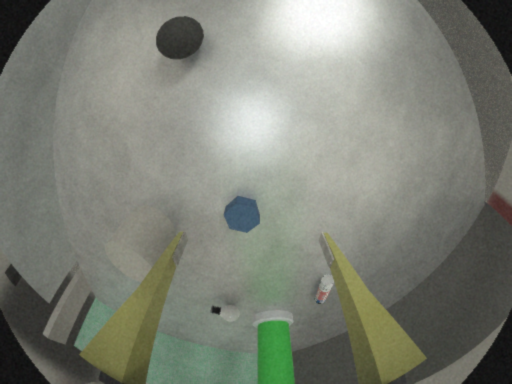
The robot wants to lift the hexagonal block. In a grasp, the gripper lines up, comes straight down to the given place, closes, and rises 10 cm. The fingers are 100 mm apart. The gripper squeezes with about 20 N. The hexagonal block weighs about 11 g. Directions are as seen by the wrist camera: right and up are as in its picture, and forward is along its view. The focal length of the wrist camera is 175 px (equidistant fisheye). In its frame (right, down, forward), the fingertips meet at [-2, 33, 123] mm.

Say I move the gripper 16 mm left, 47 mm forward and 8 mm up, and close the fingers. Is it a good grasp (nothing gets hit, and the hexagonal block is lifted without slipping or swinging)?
Yes.

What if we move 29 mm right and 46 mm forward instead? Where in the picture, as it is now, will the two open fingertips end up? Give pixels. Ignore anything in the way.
[232, 225] and [329, 224]

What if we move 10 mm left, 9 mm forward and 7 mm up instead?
[179, 223] and [304, 225]
